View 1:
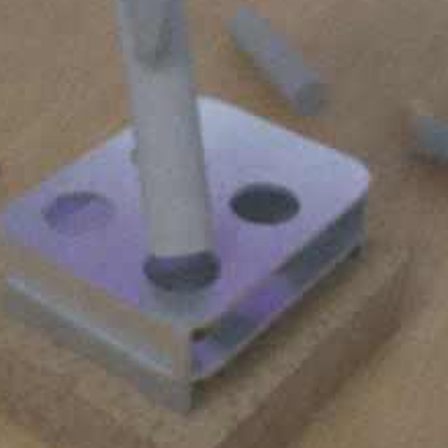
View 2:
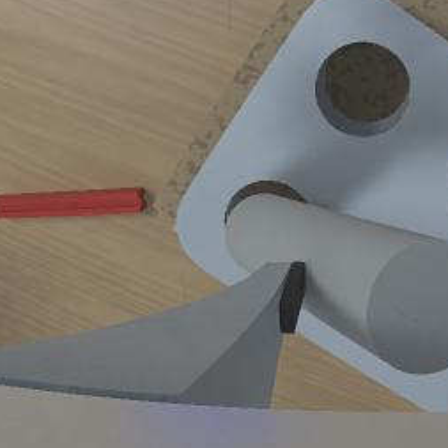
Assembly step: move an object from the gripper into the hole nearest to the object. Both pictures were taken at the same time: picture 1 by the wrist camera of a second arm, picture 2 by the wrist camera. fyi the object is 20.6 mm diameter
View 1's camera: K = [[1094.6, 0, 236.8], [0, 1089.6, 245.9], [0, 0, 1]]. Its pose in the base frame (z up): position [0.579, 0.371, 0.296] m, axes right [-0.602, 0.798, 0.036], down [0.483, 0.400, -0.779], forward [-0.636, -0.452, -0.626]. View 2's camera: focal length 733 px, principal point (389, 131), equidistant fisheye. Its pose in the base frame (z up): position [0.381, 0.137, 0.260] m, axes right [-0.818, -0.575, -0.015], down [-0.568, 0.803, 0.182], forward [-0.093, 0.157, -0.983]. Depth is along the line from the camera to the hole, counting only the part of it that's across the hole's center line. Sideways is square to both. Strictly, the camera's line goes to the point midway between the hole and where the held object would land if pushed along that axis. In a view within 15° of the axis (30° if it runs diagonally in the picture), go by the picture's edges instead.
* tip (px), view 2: (263, 233)
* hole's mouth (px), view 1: (182, 267)
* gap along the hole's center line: 7.6 mm
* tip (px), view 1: (182, 248)
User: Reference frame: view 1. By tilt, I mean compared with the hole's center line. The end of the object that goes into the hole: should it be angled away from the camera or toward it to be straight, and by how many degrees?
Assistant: Away from the camera, 28°
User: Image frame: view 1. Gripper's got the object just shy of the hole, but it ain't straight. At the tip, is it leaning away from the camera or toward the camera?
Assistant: Toward
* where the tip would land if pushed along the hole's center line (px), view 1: (182, 267)
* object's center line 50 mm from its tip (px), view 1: (160, 86)
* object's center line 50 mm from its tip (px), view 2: (336, 266)
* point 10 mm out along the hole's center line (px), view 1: (182, 242)
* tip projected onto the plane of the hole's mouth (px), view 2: (268, 224)
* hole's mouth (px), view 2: (268, 224)
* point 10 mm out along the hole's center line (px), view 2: (262, 236)
